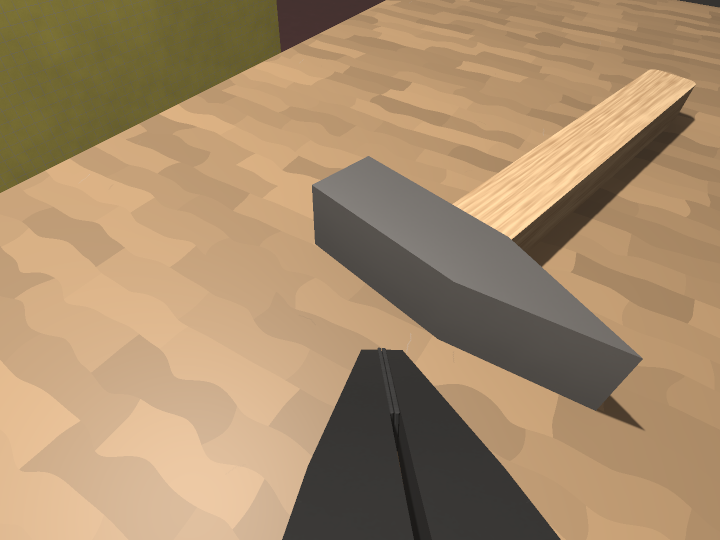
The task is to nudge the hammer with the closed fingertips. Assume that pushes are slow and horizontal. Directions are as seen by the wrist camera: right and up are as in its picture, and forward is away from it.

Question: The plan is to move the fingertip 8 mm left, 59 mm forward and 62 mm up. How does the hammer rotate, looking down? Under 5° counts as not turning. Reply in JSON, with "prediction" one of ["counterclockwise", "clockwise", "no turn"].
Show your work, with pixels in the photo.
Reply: The push goes from [380, 362] to [354, 182].
In the photo, it goes mostly up.
The center of mass is at [451, 245].
The push's line passes left of the center of mass.
Pushing up, left of the center of mass, turns it clockwise.
Answer: {"prediction": "clockwise"}
